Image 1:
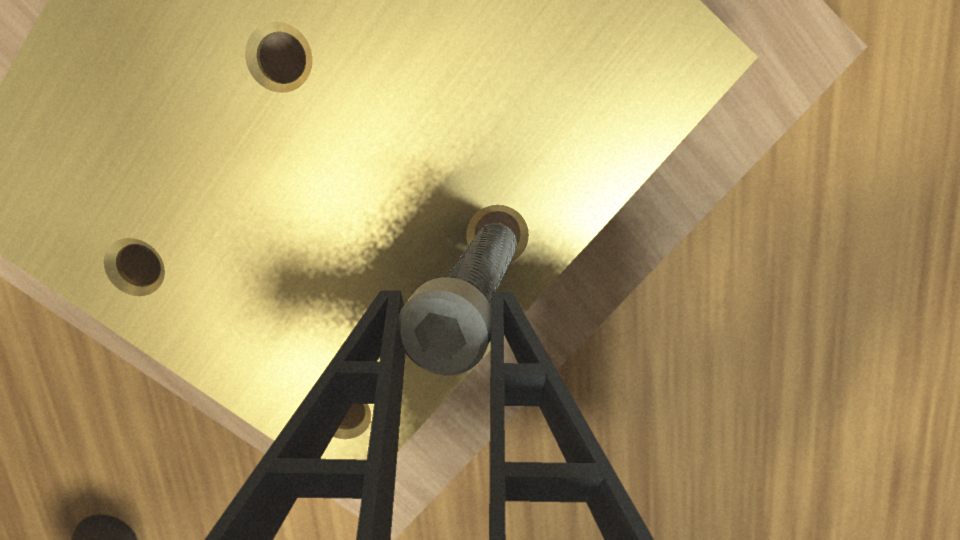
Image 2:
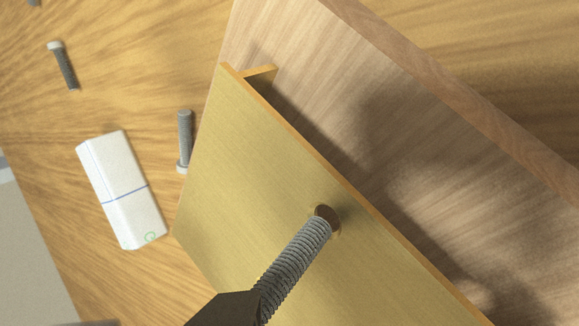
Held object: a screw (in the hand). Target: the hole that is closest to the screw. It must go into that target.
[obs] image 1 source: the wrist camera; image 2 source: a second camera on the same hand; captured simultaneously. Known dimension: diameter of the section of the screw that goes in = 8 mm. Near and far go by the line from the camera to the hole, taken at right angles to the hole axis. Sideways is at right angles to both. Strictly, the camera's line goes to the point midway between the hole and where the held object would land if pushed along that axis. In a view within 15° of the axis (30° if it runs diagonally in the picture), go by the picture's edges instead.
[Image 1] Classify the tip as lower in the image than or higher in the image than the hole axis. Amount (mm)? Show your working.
Tip at (496, 242), hole at (497, 235)
Gap along the axis ≈ 2.5 mm
Pushed straight in, it lands at (496, 238)
Its miss has a component of 3.4 px toward the bottom of the picture
Scale that way ≈ 4.96 px/mm
Offset = 3.4 / 4.96 = 0.7 mm
Answer: 0.7 mm lower
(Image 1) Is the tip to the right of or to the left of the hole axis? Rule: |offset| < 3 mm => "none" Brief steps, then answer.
Tip at (496, 242), hole at (497, 235)
Gap along the axis ≈ 2.5 mm
Pushed straight in, it lands at (496, 238)
Its miss has a component of 1.0 px left
Scale that way ≈ 5.12 px/mm
Offset = 1.0 / 5.12 = 0.2 mm
Answer: none
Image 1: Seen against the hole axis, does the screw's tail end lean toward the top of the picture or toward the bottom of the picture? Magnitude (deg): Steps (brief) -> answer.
Tip at (496, 242)
30 mm back along its center line: (458, 305)
If it were straight, that would be at (499, 294)
The difference has a component of 12.2 px toward the bottom of the picture
At about 6.51 px/mm, that's 12.2 / 6.51 = 1.9 mm
Its tail end leans asin(1.9 / 30) = 4° that way, so its tip points toward the top of the picture
Answer: 4° down
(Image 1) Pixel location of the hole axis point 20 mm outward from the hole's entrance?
(499, 264)
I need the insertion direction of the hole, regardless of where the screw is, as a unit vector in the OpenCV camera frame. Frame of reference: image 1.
[0.01, -0.28, 0.96]
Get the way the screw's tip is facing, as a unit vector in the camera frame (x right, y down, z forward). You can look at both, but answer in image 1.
[0.21, -0.34, 0.92]
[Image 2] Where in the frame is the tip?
(320, 226)
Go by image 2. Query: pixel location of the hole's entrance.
(323, 220)
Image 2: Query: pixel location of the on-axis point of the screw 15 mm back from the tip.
(291, 264)
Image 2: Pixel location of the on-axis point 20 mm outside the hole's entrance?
(277, 257)
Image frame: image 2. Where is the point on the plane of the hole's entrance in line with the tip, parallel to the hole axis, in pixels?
(325, 221)
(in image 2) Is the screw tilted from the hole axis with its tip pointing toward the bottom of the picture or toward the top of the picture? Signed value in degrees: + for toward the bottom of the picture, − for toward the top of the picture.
-11
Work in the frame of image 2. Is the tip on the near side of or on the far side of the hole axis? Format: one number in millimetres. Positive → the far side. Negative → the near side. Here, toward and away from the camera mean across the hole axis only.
-0.4
